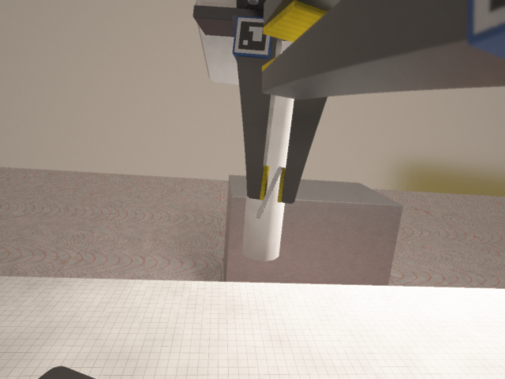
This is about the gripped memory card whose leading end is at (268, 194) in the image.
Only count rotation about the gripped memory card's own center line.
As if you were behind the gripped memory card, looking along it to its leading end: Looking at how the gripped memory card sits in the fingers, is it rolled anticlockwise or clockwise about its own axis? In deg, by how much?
18° anticlockwise

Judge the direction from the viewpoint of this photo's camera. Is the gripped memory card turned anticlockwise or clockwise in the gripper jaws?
clockwise

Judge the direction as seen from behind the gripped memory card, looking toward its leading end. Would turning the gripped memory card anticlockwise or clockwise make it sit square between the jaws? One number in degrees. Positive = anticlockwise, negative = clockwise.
-18
